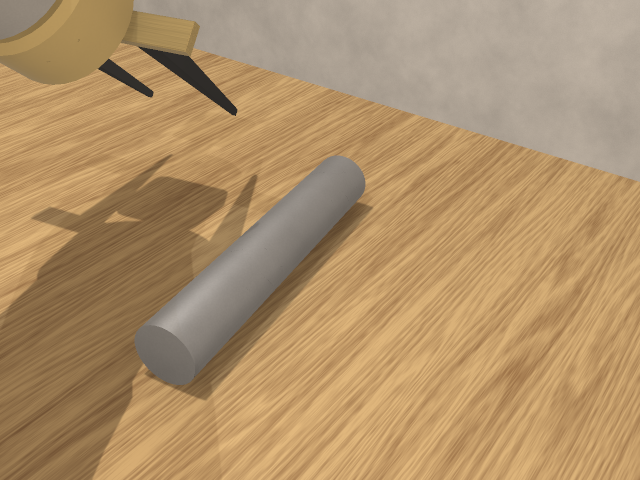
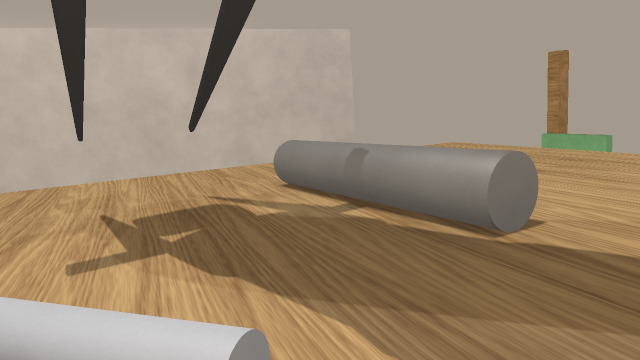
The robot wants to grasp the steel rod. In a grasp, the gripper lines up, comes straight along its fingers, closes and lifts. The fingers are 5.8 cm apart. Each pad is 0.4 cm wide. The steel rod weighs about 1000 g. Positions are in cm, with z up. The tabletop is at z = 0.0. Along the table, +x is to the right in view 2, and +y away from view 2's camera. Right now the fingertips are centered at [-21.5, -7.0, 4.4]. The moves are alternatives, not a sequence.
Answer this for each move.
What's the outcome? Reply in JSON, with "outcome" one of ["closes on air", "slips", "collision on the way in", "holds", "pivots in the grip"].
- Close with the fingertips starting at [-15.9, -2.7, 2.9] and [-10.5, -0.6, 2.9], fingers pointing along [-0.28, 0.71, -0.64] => {"outcome": "slips"}
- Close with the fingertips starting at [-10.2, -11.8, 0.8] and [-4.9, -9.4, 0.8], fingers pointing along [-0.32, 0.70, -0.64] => {"outcome": "pivots in the grip"}
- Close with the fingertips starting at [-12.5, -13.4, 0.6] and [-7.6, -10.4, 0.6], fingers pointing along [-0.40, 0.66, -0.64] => {"outcome": "collision on the way in"}
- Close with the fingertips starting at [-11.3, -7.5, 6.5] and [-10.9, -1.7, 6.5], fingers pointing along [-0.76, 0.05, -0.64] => {"outcome": "closes on air"}
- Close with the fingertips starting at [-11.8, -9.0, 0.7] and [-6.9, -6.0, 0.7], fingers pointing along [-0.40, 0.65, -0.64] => {"outcome": "holds"}
